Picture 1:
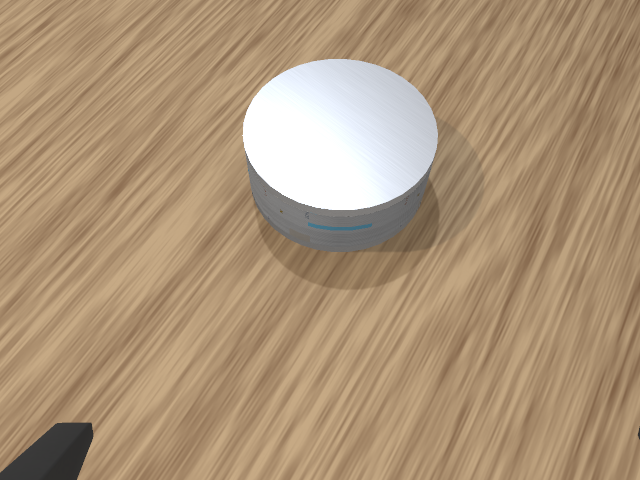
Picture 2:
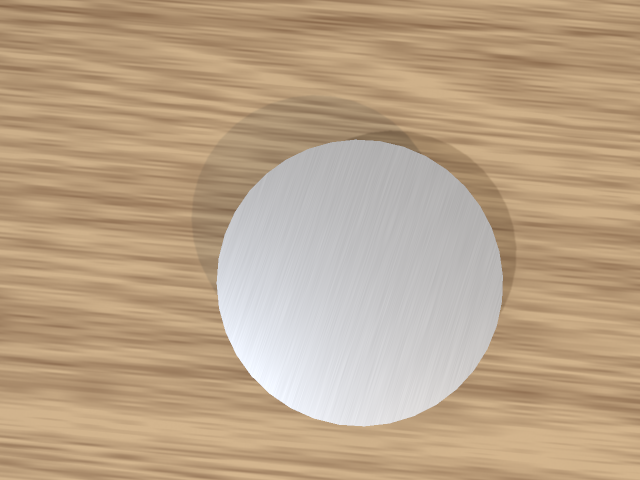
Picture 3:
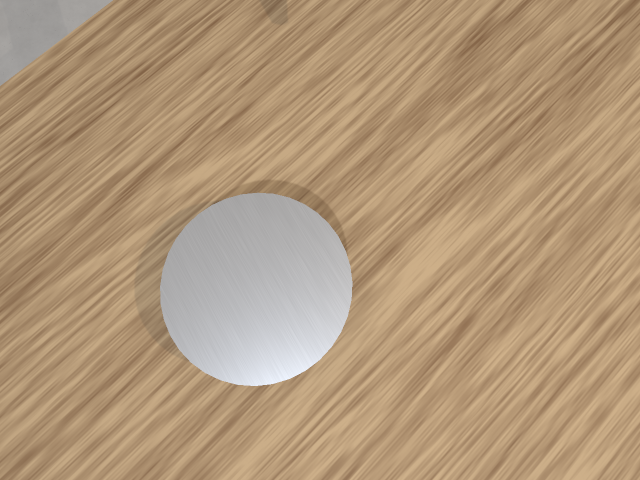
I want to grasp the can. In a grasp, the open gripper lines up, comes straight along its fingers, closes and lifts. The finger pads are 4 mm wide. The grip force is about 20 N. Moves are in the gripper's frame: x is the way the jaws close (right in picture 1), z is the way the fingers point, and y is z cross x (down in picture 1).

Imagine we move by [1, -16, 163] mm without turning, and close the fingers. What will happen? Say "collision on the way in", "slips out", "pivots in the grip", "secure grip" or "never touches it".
secure grip

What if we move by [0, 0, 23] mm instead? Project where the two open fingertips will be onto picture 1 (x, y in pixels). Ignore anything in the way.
[129, 362] and [585, 362]

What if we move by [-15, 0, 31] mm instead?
[76, 344] and [509, 344]

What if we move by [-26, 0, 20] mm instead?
[5, 372] and [476, 371]
